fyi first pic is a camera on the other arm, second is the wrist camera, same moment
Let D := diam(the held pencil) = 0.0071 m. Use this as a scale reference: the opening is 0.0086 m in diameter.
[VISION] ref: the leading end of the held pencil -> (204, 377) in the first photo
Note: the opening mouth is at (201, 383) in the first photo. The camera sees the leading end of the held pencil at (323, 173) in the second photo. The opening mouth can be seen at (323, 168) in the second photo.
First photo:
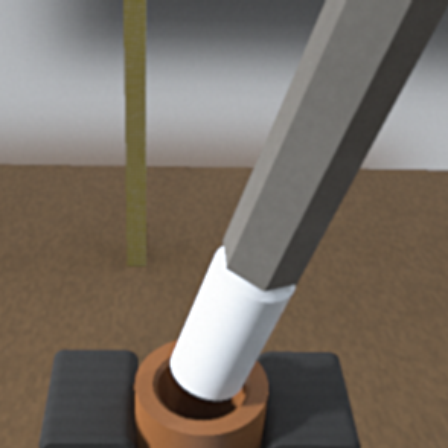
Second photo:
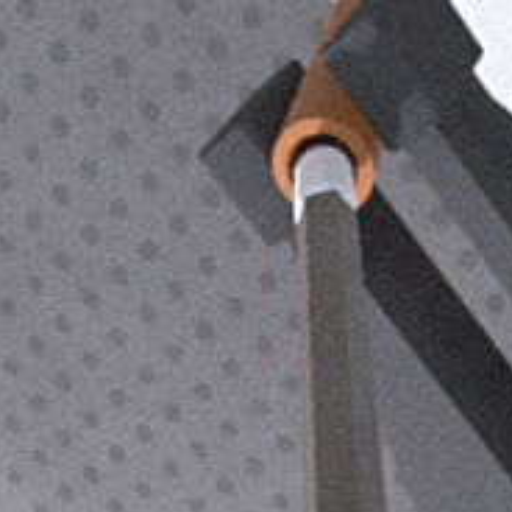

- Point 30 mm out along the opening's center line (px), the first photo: (220, 85)
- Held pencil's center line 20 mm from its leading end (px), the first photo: (285, 209)
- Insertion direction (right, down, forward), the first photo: [-0.02, 0.64, 0.77]
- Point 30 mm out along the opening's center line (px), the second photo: (271, 306)
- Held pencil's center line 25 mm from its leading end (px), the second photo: (328, 253)
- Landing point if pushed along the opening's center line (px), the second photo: (325, 169)
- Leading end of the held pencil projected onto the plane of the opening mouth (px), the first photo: (203, 385)

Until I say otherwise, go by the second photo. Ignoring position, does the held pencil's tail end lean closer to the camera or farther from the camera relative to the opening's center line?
Closer

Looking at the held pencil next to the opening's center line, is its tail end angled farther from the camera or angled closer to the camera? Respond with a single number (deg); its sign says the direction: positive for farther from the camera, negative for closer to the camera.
-13

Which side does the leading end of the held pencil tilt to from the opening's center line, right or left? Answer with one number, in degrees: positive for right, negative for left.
-8

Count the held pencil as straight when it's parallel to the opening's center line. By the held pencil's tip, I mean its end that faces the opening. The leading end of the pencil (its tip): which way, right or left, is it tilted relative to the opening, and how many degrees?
Left, 8°
